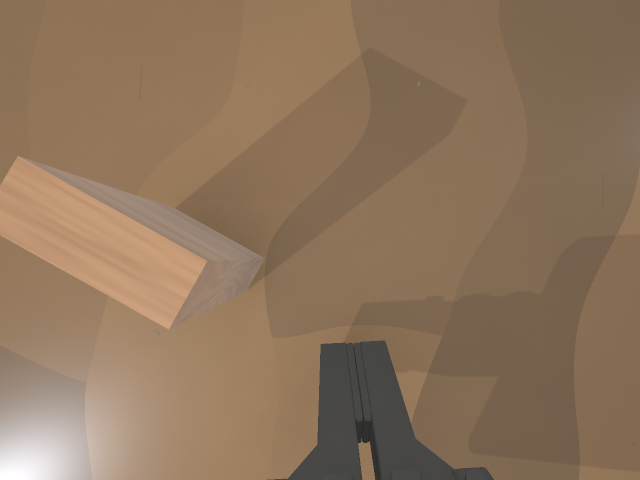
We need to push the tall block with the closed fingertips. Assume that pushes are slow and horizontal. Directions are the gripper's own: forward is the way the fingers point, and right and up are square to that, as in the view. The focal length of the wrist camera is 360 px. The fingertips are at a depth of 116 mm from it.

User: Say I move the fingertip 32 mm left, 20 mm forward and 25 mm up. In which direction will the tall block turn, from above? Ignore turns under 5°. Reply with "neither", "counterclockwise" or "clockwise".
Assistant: counterclockwise

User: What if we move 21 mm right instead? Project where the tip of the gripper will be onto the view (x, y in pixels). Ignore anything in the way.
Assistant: (417, 351)

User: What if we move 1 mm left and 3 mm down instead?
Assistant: (350, 361)

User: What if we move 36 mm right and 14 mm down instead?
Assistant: (454, 374)
